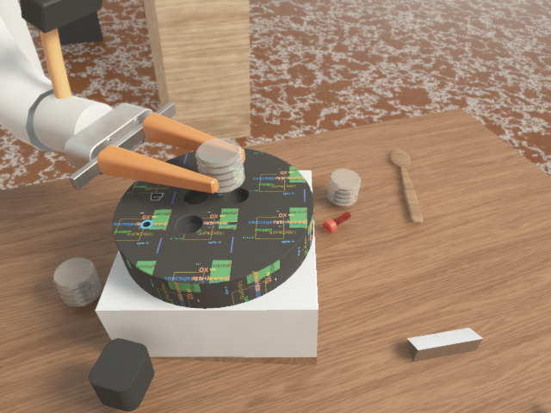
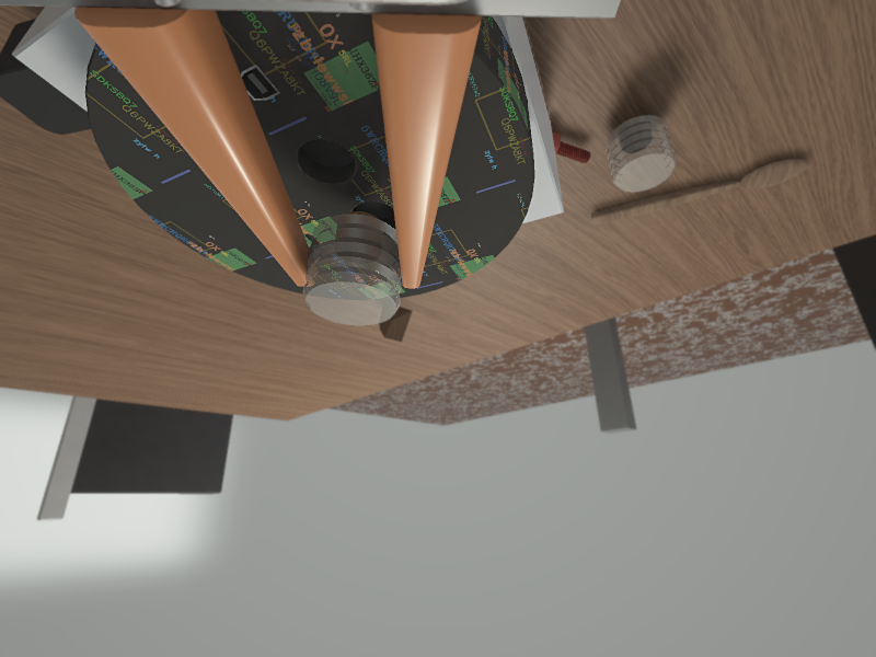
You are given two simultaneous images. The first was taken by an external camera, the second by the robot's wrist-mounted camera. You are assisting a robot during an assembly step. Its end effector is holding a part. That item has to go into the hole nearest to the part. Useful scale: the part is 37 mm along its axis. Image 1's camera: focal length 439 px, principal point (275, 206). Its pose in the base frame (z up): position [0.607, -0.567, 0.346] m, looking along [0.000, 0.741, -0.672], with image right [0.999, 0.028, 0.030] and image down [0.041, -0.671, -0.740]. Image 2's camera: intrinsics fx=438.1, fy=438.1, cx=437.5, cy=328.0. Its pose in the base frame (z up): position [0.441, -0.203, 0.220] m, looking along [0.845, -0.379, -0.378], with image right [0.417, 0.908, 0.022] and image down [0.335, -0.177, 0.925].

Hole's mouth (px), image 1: (235, 195)
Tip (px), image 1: (224, 187)
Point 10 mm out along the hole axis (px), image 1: (234, 185)
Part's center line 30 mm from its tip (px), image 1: (219, 157)
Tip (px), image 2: (360, 225)
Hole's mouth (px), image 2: (375, 219)
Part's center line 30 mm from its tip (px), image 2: (353, 289)
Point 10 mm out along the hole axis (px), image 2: (373, 238)
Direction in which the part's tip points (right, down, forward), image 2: [0.01, -0.90, 0.44]
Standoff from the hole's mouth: 9.5 mm
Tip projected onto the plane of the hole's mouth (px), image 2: (362, 207)
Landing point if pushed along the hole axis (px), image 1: (225, 195)

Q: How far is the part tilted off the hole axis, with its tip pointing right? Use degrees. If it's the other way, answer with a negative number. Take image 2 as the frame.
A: 0

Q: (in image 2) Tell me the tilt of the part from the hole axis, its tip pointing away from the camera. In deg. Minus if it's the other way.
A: 0

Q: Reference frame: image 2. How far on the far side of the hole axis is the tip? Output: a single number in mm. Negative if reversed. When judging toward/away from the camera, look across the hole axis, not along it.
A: -6.4

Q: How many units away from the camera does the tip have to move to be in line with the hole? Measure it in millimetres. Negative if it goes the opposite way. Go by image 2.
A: 6.4
